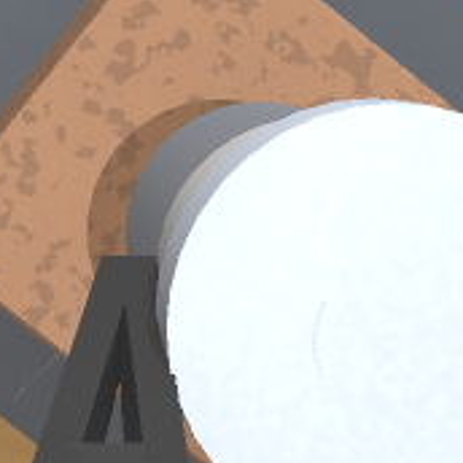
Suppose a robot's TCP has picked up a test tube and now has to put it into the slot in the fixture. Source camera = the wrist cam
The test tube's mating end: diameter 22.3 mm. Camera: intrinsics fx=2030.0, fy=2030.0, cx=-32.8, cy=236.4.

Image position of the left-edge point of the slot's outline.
[87, 230]
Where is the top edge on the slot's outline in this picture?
[220, 99]
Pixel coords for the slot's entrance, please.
[218, 230]
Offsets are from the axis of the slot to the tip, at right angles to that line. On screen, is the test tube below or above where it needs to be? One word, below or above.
above
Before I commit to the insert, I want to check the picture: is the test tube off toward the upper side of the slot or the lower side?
It's off toward the upper side in the picture.
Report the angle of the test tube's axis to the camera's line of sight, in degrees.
11
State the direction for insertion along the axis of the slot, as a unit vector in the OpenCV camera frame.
[0.01, -0.13, 0.99]
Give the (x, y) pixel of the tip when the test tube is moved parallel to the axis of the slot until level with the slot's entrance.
[245, 223]
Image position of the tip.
[255, 233]
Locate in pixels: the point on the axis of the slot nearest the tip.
[227, 240]
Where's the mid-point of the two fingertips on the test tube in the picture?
[346, 290]
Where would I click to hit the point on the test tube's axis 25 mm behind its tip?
[310, 271]
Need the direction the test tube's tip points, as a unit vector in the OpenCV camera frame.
[-0.02, -0.11, 0.99]
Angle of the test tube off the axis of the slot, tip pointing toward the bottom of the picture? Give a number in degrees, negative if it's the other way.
1
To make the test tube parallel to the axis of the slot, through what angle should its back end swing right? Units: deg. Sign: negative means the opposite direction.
-1
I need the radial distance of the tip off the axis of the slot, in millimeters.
2
